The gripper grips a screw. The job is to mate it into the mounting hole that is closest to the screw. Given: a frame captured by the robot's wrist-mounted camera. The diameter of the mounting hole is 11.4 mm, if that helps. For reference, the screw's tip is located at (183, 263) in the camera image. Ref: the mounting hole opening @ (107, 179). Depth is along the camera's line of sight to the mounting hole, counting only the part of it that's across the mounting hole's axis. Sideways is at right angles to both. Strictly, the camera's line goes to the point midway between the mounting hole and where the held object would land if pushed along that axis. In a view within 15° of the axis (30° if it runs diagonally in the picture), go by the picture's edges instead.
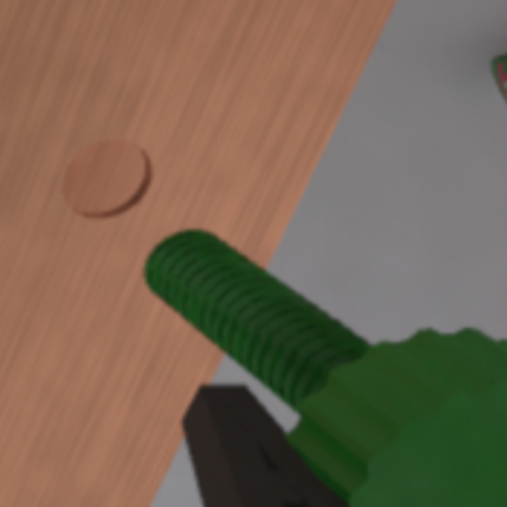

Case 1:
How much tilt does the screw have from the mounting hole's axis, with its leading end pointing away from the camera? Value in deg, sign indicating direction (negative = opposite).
-1

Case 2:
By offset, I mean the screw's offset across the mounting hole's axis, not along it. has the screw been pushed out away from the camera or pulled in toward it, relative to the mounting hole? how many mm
pushed out away from the camera, 2.0 mm

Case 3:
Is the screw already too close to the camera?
No

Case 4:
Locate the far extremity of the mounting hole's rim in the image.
(137, 203)

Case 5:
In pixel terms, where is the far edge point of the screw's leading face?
(210, 284)

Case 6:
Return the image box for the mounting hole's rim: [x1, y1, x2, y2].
[62, 139, 152, 218]

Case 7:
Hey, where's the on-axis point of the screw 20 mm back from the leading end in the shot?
(303, 355)

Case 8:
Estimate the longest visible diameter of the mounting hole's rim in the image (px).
94 px

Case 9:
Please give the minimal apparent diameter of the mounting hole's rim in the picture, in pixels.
74 px

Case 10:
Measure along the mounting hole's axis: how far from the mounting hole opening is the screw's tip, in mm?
17.5 mm

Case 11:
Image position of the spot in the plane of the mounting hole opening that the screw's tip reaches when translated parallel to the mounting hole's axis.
(104, 200)
